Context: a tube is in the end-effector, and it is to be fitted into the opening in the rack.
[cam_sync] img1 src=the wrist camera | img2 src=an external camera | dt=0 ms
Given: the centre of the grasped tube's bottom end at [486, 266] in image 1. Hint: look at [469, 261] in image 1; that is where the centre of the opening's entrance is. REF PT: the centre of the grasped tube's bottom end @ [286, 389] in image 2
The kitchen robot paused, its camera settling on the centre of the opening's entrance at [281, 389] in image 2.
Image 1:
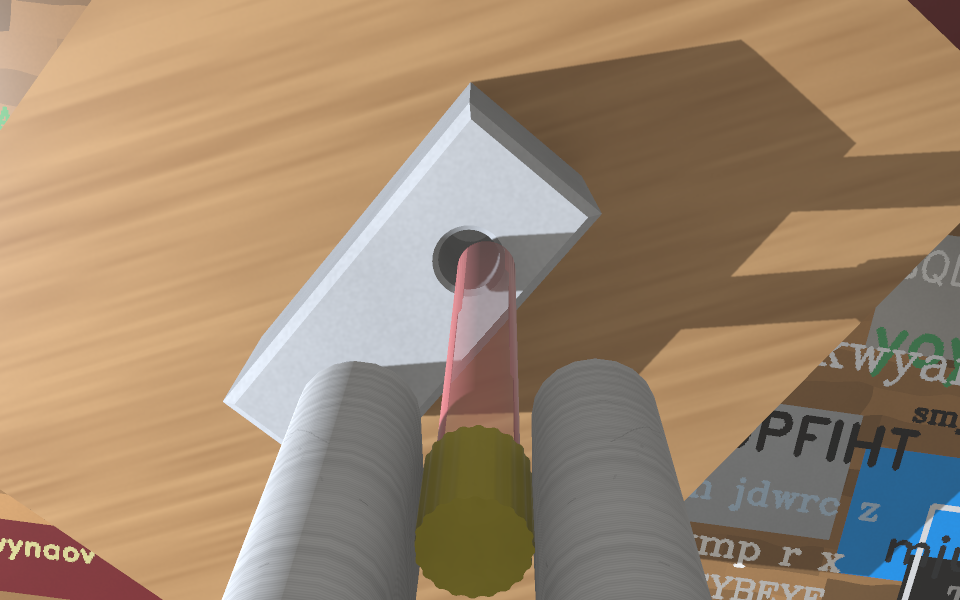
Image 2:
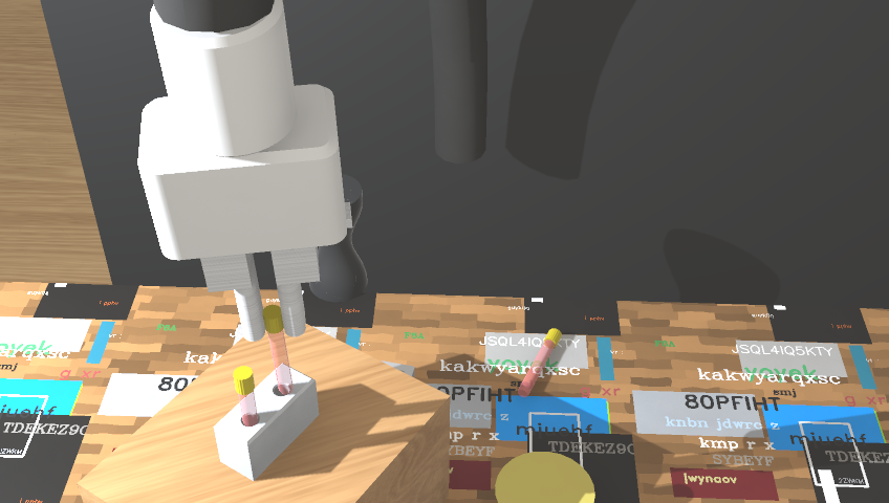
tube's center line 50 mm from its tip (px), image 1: [478, 443]
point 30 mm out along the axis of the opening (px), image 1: [467, 327]
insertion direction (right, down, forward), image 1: [0.00, -0.29, 0.96]
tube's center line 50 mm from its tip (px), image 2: [275, 333]
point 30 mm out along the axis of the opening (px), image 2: [277, 352]
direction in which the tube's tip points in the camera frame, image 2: [0.01, 0.69, 0.72]
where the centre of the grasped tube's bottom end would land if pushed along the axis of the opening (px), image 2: [286, 389]
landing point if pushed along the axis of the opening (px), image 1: [486, 265]

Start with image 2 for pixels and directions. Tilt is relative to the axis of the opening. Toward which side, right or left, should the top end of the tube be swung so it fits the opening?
right

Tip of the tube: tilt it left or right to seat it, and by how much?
Left by 2°

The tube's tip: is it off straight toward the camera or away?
Away, by 5°.

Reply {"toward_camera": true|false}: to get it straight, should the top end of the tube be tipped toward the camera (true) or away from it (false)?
{"toward_camera": false}

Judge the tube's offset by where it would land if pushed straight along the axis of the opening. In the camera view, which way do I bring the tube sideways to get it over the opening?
To the left

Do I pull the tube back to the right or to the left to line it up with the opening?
left

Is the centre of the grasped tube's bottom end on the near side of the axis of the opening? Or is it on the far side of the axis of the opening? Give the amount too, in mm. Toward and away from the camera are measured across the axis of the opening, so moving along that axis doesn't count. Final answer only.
near side, 0.8 mm

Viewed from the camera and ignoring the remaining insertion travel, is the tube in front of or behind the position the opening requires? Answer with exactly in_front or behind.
in_front

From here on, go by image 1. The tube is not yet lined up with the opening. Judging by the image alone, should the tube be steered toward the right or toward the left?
Toward the left

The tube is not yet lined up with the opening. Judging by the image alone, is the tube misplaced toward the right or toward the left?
Toward the right
